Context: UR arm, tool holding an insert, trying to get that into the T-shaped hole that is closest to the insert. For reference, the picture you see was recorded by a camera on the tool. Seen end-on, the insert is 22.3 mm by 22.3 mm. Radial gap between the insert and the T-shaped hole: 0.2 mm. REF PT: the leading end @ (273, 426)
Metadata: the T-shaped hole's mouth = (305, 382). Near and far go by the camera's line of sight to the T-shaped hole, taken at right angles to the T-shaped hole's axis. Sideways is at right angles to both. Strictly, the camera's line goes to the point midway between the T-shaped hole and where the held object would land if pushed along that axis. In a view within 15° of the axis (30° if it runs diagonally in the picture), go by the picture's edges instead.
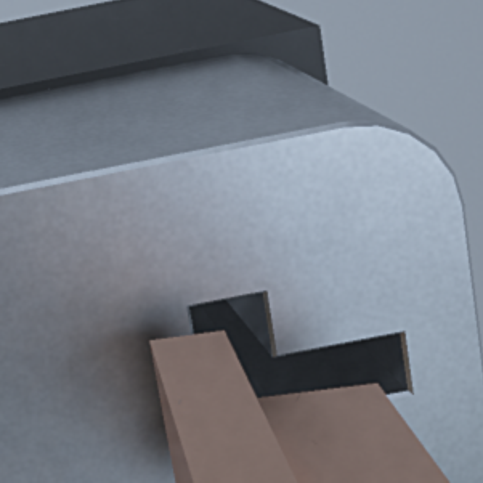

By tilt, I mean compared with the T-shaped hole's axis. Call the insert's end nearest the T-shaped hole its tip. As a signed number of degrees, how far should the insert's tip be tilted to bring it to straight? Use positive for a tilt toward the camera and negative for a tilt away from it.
+7.2°
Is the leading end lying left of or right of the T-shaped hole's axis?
left
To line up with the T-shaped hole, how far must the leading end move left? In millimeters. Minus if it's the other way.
-6
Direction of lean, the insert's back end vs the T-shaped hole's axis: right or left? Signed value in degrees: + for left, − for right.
+4.9
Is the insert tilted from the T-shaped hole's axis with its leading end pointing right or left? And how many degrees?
4.9° right
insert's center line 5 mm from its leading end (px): (284, 449)
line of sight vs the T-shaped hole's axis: 34.0°
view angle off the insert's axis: 28.1°
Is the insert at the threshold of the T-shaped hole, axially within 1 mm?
no
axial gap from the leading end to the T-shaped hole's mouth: 7 mm
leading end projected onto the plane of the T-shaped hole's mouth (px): (250, 394)
